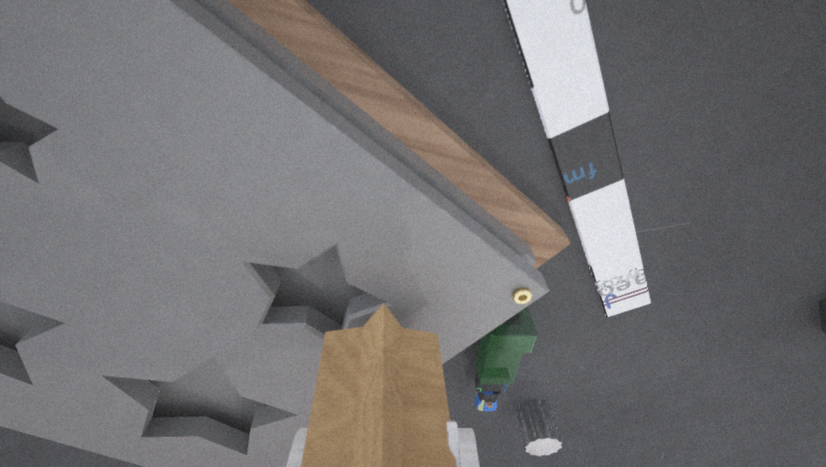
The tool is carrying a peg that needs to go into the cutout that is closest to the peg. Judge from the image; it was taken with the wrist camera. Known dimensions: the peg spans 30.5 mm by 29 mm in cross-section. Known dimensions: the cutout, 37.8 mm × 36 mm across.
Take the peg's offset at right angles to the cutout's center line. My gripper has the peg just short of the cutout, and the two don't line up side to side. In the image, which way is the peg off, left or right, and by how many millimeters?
Right, 20.1 mm

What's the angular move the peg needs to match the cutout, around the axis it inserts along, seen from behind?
18 degrees clockwise

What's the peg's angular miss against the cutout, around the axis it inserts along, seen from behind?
18 degrees counterclockwise

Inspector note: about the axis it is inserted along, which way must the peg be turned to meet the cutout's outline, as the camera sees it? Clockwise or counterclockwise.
clockwise

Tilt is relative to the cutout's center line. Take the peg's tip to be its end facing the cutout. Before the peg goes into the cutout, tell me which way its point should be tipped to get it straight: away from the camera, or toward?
Toward

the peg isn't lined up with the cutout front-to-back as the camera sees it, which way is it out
back, away from the camera

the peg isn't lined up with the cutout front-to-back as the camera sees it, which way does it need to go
forward, toward the camera

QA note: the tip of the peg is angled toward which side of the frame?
Left

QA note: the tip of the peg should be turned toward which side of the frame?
Right
